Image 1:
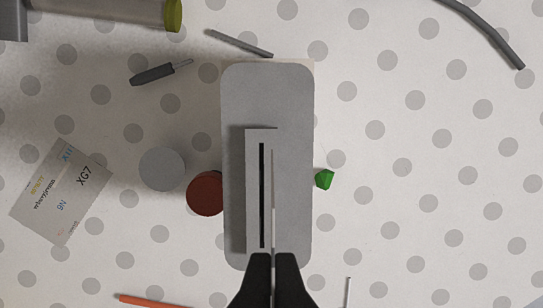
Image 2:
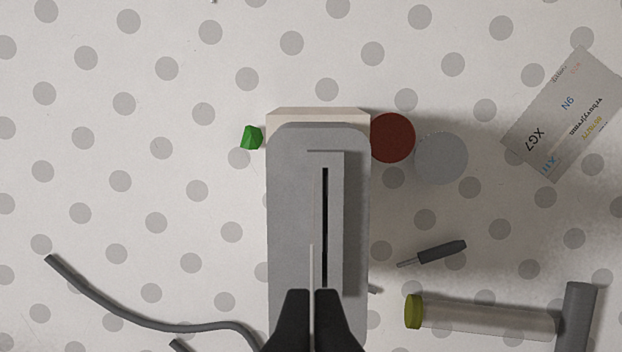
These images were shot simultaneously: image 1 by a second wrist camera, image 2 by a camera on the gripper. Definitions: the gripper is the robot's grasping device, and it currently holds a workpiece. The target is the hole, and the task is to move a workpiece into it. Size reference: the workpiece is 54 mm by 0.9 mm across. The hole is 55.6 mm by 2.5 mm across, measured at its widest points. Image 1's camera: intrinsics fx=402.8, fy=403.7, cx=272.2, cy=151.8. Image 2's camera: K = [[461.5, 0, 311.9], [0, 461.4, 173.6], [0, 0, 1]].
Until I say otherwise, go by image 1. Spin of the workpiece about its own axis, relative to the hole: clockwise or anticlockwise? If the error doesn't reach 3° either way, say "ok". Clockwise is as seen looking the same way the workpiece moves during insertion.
ok
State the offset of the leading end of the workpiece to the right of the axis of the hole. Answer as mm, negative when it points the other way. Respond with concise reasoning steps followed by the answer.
Leading end at [271, 204], hole at [261, 196]
Gap along the axis ≈ 11.7 mm
Pushed straight in, it lands at [271, 197]
Its miss has a component of 10.1 px to the right
Scale that way ≈ 1.97 px/mm
Offset = 10.1 / 1.97 = 5.1 mm
Answer: +5.1
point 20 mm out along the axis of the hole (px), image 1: [260, 209]
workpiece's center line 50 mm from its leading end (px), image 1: [272, 248]
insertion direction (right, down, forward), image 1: [-0.01, -0.19, 0.98]
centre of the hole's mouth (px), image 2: [325, 229]
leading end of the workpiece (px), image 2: [313, 237]
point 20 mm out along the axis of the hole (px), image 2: [326, 244]
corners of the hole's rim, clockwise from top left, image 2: [322, 167], [328, 167], [327, 287], [322, 287]
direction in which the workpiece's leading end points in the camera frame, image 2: [0.01, -0.19, 0.98]
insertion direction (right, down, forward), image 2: [0.01, -0.19, 0.98]
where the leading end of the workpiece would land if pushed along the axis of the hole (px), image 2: [313, 228]
